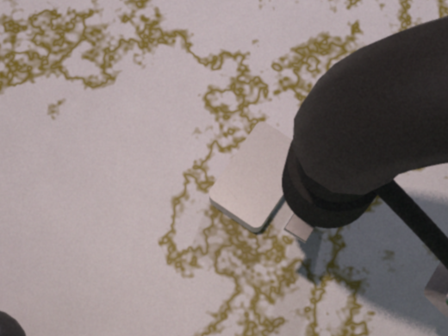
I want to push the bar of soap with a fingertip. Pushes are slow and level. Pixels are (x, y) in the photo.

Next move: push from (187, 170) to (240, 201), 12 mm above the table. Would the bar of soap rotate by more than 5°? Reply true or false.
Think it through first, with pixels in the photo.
In the photo, it goes mostly right.
The center of mass is at (258, 177).
The push's line passes below the center of mass.
Pushing right, below the center of mass, turns it counterclockwise.
Answer: true
